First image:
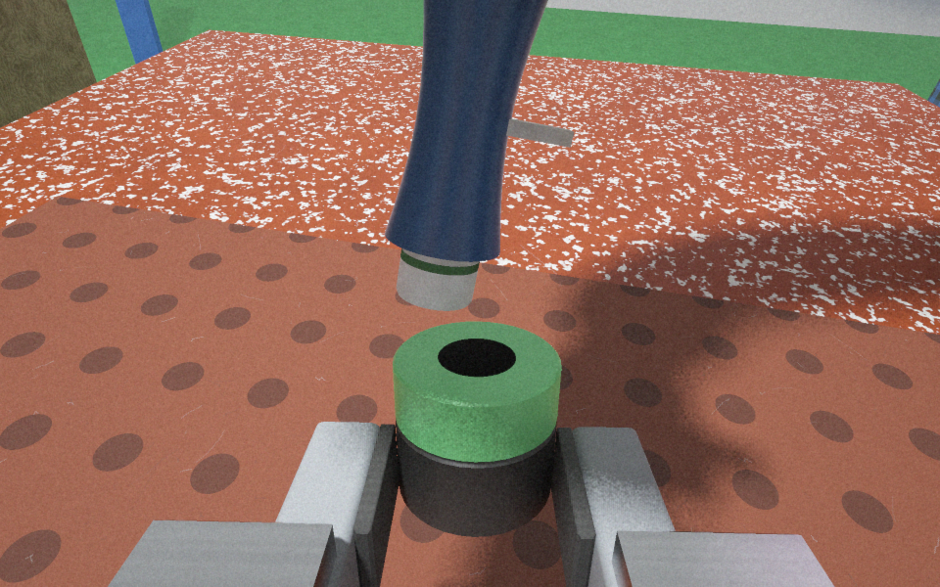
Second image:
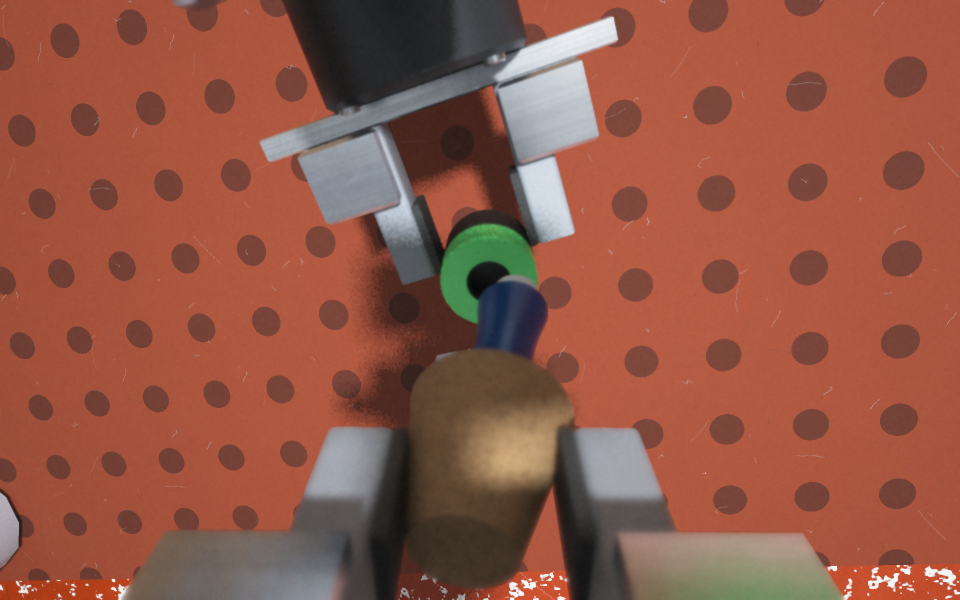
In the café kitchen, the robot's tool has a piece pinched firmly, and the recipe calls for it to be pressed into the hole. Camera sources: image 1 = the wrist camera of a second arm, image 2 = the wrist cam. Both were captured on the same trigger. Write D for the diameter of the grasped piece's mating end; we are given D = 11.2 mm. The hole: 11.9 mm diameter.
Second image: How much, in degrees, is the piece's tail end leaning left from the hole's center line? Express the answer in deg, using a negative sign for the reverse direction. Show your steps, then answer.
Tip at [515, 294]
50 mm back along its center line: [484, 444]
If it were straight, that would be at [532, 428]
The difference has a component of 48.8 px left
At about 6.19 px/mm, that's 48.8 / 6.19 = 7.9 mm
Its tail end leans asin(7.9 / 50) = 9° that way, so its tip points right
=> +9

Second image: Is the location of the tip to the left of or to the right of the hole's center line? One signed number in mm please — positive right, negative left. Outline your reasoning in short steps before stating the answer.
Tip at [515, 294], hole at [489, 282]
Gap along the axis ≈ 9.5 mm
Pushed straight in, it lands at [513, 278]
Its miss has a component of 25.0 px right
Scale that way ≈ 3.87 px/mm
Offset = 25.0 / 3.87 = 6.5 mm
=> +6.5

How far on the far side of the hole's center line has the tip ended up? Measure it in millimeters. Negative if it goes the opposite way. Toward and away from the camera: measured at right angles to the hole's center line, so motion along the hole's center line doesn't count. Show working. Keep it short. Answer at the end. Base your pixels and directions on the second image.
The second image: tip at [515, 294], hole at [489, 282]
The first image: tip at [433, 295], hole at [476, 356]
Let g be the gap along the axis, d the offset away from the second image's camera, and s the offset to the right in the second image
s ≈ 6.5 mm
In the second image it looks 3.0 mm out along the axis: 0.41 g + 0.91 d - 0.05 s = 3.0
In the first image it looks 8.7 mm out along the axis: 0.87 g + 0.48 d + 0.11 s = 8.7
Solving: g = 9.5 mm, d = -0.6 mm
=> -0.6

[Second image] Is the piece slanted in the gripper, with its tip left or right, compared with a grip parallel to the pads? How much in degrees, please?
right, 9 degrees

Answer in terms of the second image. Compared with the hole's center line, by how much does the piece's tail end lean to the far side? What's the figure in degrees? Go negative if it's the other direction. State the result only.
+4
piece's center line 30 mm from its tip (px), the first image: [470, 78]
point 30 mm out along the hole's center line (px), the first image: [480, 153]
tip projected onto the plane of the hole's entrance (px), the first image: [435, 352]
